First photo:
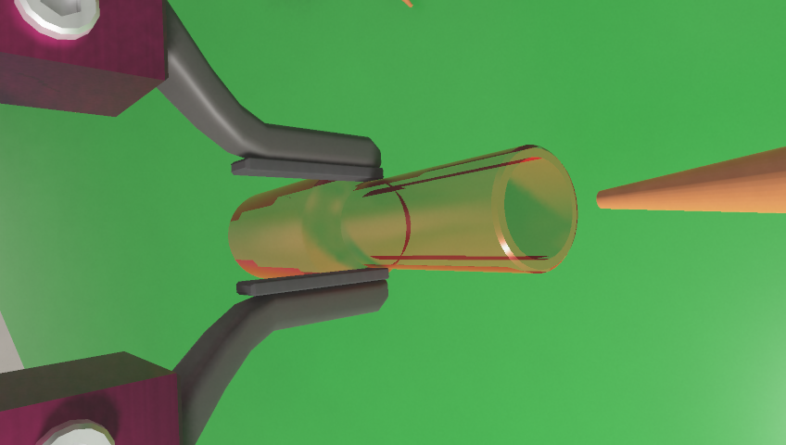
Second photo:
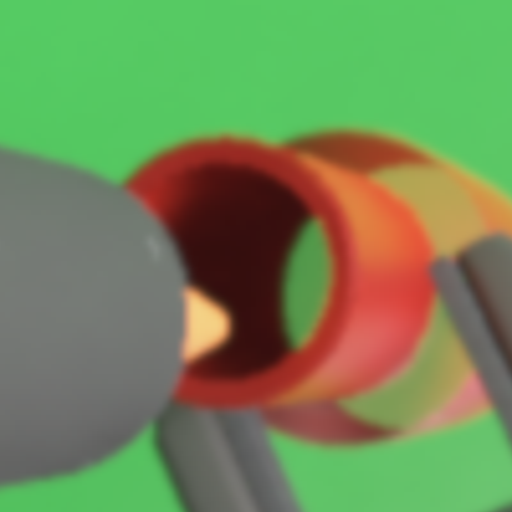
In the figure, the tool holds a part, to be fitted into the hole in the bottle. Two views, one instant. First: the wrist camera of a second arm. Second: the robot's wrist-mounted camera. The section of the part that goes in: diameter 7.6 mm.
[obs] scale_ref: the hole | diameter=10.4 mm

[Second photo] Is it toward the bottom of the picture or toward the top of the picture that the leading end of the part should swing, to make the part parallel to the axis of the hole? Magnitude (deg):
0 degrees
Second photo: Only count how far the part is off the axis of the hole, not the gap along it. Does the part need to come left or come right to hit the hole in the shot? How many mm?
Left, 1 mm
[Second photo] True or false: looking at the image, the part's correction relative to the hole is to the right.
False
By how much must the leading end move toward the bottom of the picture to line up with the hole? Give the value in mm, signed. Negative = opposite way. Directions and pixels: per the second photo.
-3
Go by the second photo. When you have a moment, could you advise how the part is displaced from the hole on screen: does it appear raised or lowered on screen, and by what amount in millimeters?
Lowered, 3 mm
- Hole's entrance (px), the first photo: [540, 208]
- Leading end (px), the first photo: [601, 199]
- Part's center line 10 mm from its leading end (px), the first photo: [738, 185]
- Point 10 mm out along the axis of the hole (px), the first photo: [636, 198]
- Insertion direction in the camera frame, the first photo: [-0.57, 0.06, 0.82]
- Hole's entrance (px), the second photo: [220, 272]
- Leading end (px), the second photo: [208, 325]
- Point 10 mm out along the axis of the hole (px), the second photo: [175, 266]
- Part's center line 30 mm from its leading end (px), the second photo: [30, 319]
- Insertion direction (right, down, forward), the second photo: [0.28, 0.01, 0.96]
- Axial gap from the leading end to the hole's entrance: 9 mm
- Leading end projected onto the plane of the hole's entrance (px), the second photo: [245, 327]
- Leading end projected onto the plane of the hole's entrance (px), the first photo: [521, 208]
